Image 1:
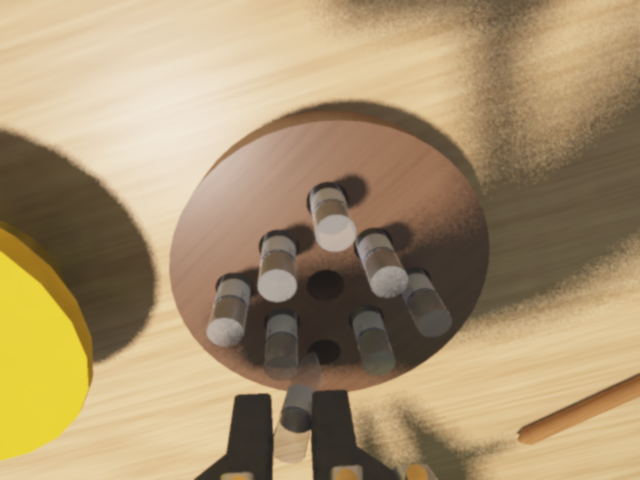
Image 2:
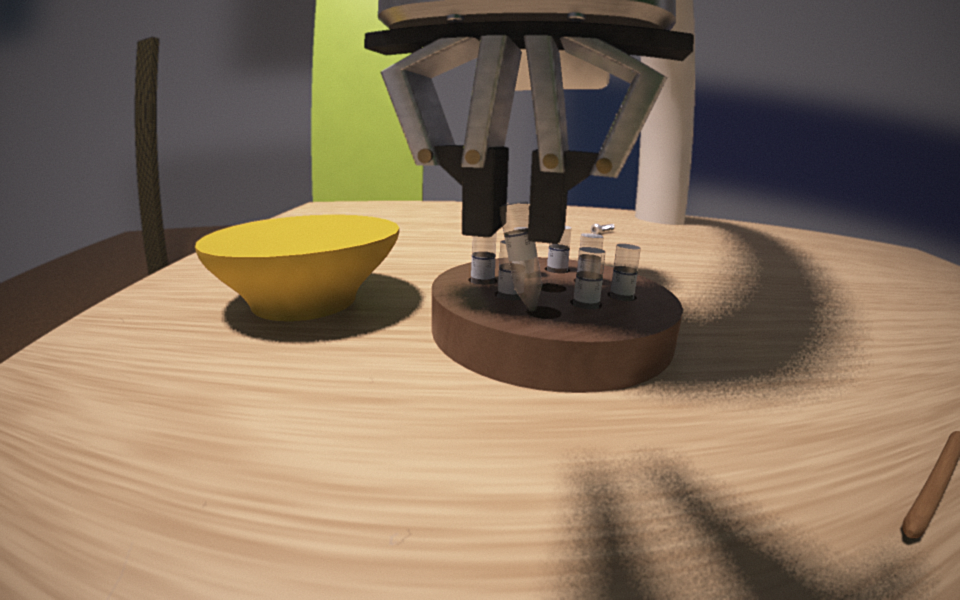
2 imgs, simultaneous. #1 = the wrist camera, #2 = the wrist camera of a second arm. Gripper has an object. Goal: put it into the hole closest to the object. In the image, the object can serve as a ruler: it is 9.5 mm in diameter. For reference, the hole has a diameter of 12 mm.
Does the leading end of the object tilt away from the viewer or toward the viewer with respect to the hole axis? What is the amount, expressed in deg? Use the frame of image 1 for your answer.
3 deg away
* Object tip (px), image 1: (312, 354)
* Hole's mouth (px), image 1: (323, 352)
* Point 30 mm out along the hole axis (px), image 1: (333, 431)
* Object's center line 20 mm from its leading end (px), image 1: (300, 401)
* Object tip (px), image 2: (532, 310)
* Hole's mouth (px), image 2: (543, 312)
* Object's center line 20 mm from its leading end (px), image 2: (522, 251)
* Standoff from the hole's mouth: 0.0 cm
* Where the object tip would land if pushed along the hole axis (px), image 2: (532, 311)
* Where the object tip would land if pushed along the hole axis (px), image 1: (312, 353)
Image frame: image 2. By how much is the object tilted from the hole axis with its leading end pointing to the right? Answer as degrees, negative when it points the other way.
14
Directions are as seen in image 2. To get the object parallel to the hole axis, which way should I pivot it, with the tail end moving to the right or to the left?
Right
